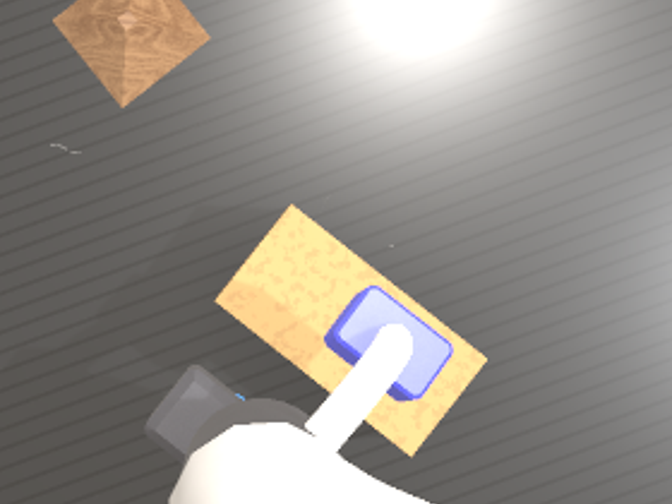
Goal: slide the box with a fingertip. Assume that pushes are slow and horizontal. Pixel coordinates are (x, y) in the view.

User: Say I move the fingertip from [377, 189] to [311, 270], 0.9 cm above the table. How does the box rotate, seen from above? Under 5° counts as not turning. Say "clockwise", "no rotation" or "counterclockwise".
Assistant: counterclockwise
